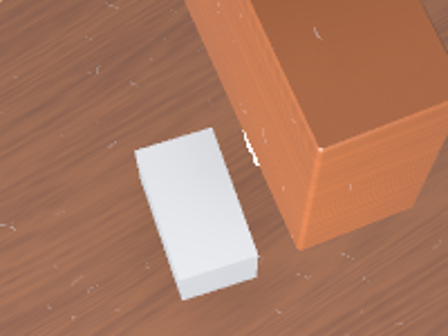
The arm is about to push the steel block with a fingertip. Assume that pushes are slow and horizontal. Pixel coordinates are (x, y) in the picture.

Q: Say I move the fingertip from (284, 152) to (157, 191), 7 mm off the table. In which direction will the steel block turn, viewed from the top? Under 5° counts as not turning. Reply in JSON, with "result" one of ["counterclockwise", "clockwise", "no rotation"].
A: {"result": "counterclockwise"}
